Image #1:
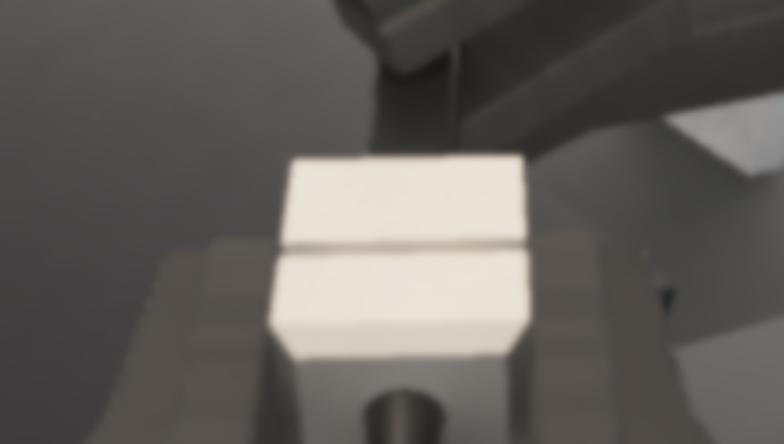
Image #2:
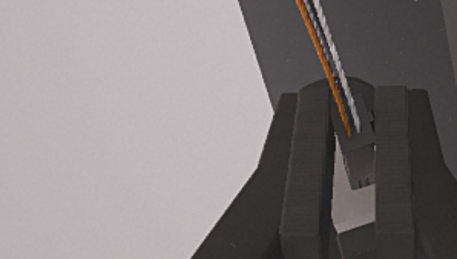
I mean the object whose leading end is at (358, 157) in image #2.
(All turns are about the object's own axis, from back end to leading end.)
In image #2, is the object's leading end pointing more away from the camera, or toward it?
away

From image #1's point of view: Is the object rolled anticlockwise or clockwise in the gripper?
clockwise

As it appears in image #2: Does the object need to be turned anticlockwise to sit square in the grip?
no

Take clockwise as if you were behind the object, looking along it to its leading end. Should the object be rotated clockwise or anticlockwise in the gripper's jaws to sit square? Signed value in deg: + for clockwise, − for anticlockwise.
16
